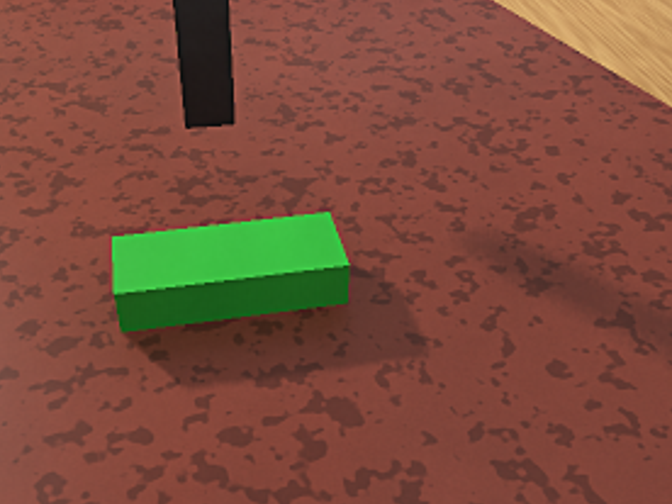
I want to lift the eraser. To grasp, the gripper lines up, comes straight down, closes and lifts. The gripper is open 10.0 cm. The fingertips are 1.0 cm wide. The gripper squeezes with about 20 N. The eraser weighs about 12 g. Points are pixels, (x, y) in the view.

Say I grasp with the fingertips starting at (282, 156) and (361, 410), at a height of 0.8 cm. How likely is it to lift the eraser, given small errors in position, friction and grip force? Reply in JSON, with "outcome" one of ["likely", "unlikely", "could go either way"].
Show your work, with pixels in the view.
Way in: clear.
The fingers overlap it by 0.5 cm from their tips.
Width at the pads: 2.2 cm
Once gripped, the pads press on it head-on.
Weight: about 12 g
Center of mass: (229, 270), 2.2 cm horizontally from the middle of where it's gripped
The pads can hold that.
Answer: {"outcome": "likely"}
